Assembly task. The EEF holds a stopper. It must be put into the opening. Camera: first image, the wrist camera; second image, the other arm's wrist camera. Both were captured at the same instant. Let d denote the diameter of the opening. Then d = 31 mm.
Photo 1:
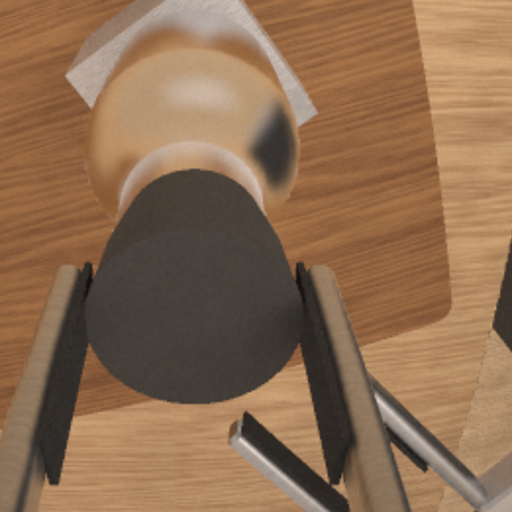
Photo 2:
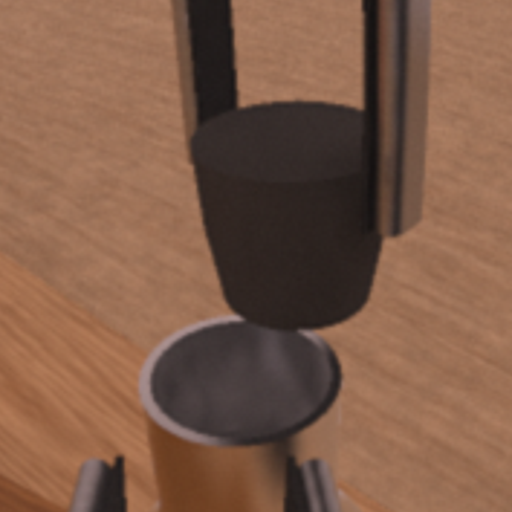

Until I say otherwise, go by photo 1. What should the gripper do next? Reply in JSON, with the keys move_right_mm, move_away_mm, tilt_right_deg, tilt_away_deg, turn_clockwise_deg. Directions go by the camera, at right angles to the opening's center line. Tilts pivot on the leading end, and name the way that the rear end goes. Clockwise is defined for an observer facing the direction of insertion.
{"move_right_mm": -0.6, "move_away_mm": 14.5, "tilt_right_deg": 0, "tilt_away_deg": 0, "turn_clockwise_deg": 0}
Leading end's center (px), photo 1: [194, 233]
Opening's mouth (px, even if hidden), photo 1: [191, 270]
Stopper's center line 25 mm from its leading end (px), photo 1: [194, 313]
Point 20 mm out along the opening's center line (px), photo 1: [190, 328]
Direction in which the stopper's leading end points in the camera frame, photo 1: [0.00, -0.35, 0.94]
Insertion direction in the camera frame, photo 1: [0.00, -0.35, 0.94]
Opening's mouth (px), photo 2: [240, 374]
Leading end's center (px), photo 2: [296, 287]
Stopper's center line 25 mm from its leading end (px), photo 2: [293, 154]
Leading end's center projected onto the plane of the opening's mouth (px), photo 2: [297, 335]
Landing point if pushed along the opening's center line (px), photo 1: [194, 207]
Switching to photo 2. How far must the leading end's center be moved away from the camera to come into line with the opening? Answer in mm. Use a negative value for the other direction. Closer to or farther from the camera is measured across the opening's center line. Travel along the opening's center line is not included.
-10.2
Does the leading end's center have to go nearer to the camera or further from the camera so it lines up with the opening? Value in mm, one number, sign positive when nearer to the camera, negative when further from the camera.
10.2
